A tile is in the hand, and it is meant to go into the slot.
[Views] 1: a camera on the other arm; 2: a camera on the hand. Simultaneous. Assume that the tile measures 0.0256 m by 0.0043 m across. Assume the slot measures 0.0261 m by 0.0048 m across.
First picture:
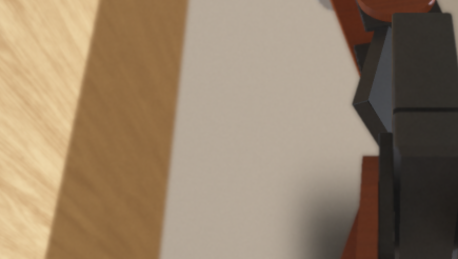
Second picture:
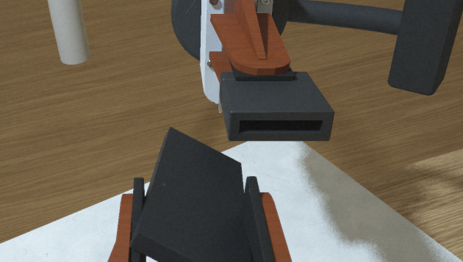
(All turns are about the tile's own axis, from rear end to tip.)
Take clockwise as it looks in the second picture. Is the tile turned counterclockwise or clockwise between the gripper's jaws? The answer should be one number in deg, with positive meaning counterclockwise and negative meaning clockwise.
-27
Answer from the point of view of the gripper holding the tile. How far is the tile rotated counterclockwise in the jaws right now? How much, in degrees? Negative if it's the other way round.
-27
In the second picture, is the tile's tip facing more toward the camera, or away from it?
away
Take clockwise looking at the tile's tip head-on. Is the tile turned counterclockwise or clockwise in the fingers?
counterclockwise
